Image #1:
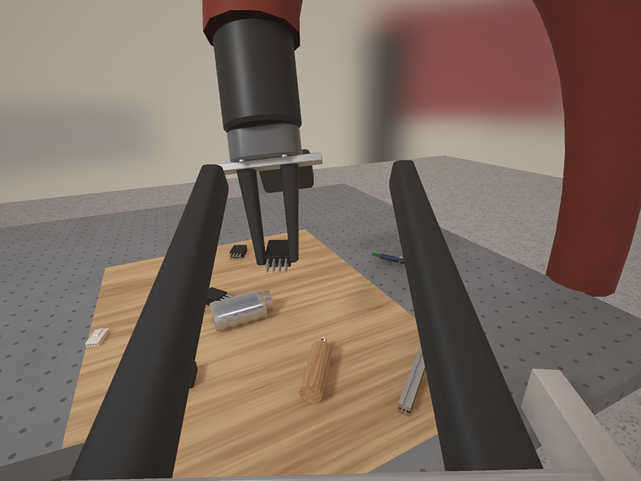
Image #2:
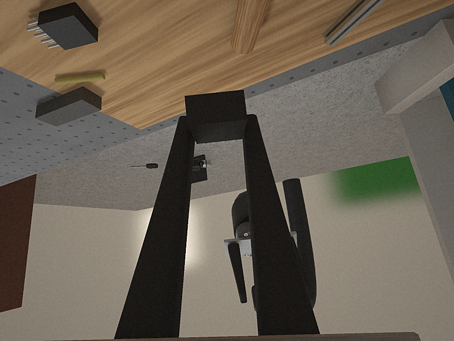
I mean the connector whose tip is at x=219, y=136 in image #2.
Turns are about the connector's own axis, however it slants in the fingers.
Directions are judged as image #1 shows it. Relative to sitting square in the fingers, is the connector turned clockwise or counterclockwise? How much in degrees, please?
clockwise, 5°
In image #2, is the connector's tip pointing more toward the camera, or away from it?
away
